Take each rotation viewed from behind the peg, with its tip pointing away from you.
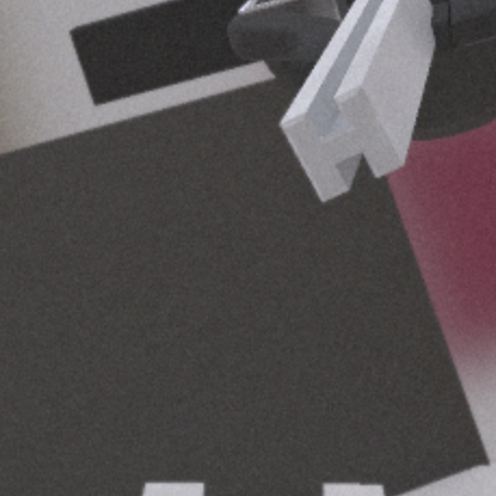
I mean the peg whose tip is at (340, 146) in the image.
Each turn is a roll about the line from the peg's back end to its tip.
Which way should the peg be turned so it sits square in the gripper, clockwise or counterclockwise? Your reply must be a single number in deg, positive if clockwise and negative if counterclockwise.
-12
